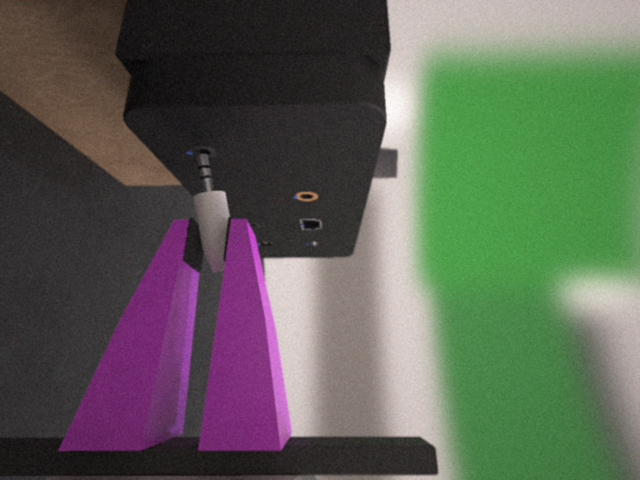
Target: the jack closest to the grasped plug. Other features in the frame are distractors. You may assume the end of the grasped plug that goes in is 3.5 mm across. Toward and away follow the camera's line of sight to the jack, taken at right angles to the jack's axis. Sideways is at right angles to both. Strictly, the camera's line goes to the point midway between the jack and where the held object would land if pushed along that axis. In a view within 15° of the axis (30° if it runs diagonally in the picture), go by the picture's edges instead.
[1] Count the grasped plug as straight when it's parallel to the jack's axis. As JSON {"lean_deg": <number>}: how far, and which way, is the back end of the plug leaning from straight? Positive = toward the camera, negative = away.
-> {"lean_deg": -9}
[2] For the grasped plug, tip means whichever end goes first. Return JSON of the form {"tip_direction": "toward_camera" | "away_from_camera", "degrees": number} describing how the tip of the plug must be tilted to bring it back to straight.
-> {"tip_direction": "away_from_camera", "degrees": 9}
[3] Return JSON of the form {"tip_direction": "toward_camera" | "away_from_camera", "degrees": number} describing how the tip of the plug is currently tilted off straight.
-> {"tip_direction": "toward_camera", "degrees": 9}
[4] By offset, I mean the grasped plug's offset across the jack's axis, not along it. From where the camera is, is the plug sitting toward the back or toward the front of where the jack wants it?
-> back
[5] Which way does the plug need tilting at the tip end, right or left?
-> Right
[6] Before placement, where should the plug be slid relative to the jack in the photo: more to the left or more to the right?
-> It should be slid more to the right.
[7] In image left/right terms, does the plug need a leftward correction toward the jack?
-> No
